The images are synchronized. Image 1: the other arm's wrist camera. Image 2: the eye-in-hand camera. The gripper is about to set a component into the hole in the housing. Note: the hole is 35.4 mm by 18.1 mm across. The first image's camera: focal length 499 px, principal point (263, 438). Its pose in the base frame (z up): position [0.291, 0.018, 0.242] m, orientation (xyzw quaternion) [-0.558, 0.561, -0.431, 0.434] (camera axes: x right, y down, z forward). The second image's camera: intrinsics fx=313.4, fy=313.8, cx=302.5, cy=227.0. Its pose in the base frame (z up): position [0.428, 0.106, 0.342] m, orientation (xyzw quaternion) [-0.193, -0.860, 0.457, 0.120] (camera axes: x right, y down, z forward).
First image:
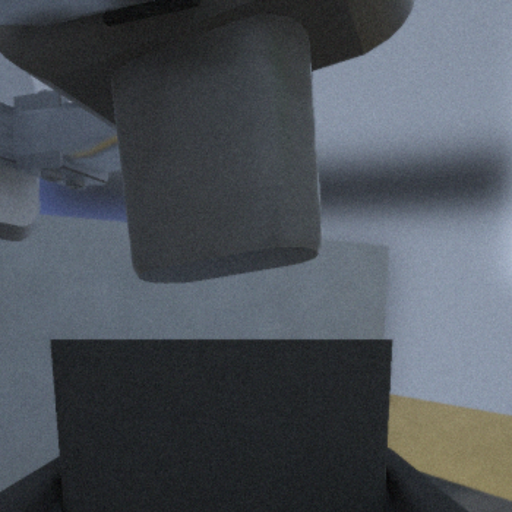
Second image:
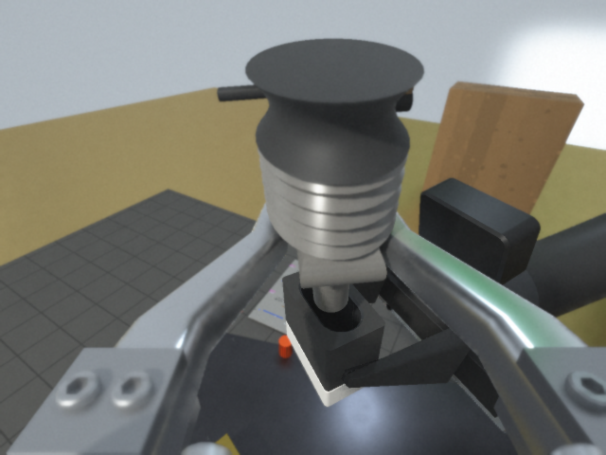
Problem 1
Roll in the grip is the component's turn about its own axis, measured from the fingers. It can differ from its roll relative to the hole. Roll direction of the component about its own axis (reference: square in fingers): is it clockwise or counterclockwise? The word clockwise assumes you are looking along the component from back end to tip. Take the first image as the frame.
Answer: counterclockwise
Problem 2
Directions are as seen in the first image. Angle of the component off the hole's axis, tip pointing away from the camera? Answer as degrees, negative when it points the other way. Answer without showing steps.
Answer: -4
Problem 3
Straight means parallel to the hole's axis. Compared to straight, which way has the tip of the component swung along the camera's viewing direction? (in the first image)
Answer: Toward the camera
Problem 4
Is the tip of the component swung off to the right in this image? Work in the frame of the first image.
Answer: Yes.
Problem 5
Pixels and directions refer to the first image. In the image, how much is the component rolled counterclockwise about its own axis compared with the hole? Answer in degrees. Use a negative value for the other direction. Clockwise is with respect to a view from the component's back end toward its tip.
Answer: -22
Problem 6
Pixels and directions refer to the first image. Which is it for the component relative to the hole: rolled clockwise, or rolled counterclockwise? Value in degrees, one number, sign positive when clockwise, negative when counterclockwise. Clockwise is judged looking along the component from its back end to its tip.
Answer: 22
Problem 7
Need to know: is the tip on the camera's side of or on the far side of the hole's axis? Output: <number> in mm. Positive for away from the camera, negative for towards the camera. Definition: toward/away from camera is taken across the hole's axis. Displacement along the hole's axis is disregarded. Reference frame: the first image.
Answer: 1
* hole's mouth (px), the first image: (228, 339)
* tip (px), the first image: (225, 267)
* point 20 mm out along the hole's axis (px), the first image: (226, 202)
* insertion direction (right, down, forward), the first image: [0.00, 0.98, 0.19]
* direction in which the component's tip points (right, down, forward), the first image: [0.09, 0.99, 0.13]
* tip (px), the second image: (327, 282)
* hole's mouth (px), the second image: (329, 299)
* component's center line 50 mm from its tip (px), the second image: (328, 183)
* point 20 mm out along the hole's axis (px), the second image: (330, 265)
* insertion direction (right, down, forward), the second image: [0.03, 0.82, 0.57]
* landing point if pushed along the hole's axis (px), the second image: (327, 300)
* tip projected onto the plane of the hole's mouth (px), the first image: (226, 339)
